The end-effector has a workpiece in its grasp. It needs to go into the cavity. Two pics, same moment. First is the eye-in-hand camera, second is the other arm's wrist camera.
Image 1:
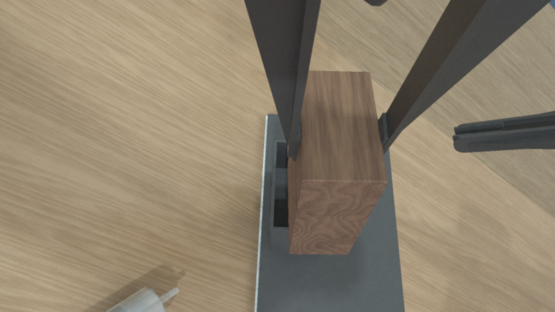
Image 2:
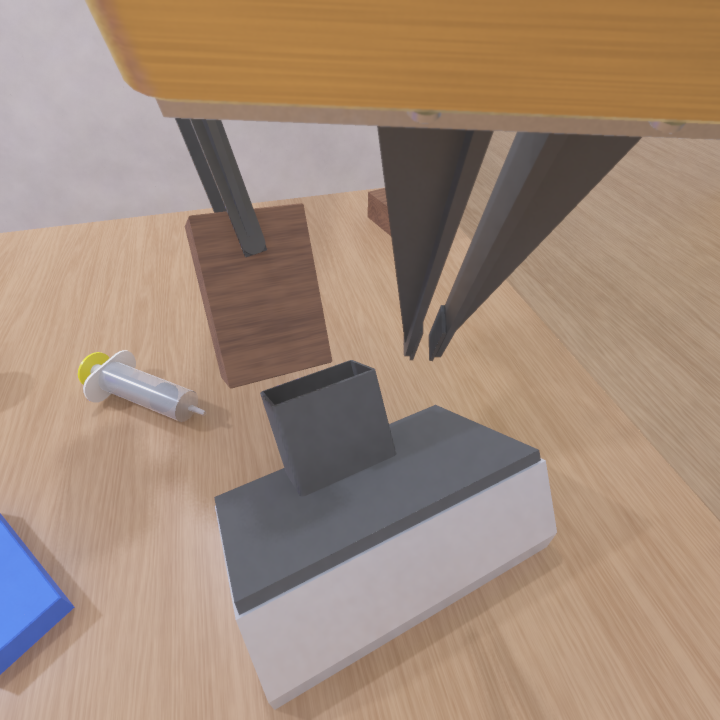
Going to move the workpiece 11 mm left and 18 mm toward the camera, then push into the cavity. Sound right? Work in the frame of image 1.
No. That move goes the wrong way. Tilt the workpiece's tail end 5 deg toward the camera, pivoting on its tip. Turn it 2 deg clockwise, as seen from its tail end. Move the workpiece 11 mm left and 18 mm away from the camera. Then slide it straight in.

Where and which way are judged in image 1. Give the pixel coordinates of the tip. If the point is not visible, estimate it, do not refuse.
[315, 208]

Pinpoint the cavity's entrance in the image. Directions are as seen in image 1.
[302, 183]

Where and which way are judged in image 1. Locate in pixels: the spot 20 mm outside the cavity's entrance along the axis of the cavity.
[305, 169]

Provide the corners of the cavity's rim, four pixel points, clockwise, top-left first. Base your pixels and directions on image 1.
[276, 141], [329, 144], [331, 229], [273, 226]

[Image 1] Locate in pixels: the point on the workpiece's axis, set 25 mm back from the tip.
[321, 186]

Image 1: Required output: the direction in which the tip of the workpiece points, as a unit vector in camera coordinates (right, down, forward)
[-0.03, 0.52, 0.85]

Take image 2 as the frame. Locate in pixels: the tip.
[276, 370]

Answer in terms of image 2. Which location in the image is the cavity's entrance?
[316, 380]

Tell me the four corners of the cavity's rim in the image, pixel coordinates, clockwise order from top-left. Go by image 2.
[262, 391], [350, 360], [372, 369], [274, 405]

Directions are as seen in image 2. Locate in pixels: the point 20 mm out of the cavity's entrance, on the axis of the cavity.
[306, 346]

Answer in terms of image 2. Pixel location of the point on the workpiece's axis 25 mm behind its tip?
[266, 323]

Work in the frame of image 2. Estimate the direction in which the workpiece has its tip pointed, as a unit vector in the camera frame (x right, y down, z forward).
[0.16, 0.96, 0.22]

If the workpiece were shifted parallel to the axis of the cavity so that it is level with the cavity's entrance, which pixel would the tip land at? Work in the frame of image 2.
[283, 395]

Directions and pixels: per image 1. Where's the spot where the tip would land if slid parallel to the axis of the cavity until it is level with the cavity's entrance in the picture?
[312, 216]

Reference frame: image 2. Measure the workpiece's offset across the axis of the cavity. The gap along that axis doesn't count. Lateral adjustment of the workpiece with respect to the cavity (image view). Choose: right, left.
Right

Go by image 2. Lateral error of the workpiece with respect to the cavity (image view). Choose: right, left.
Left

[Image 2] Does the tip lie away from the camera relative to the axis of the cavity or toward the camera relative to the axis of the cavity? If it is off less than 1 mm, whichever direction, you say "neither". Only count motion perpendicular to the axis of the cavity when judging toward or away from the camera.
toward

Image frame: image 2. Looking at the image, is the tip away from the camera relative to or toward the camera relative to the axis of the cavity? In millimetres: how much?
10 mm toward
